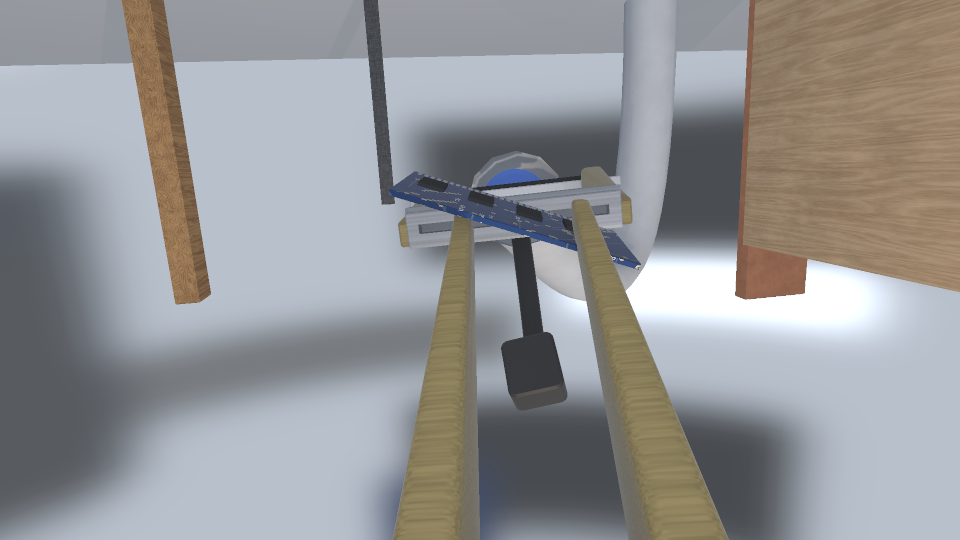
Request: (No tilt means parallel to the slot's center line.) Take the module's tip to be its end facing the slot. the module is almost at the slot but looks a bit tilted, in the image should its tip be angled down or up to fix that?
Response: its tip should be angled down.
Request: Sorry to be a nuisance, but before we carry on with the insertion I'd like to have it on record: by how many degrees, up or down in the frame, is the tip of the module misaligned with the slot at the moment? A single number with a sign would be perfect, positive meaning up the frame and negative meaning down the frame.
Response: +8°
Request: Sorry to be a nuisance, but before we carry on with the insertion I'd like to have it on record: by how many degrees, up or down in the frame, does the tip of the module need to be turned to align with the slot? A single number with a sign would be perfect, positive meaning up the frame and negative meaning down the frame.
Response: -8°
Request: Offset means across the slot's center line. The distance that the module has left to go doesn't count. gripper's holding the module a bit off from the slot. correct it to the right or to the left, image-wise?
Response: to the left
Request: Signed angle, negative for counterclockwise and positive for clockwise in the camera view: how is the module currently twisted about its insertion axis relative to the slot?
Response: 23°
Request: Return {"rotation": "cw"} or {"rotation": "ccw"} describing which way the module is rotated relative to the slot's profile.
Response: {"rotation": "cw"}
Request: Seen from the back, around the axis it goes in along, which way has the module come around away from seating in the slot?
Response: Clockwise
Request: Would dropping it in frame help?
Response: Yes
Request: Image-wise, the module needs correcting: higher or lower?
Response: Lower
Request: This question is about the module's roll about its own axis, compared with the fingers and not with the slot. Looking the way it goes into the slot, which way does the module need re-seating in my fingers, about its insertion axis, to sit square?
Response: Counterclockwise
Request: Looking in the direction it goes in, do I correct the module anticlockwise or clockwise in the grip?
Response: anticlockwise
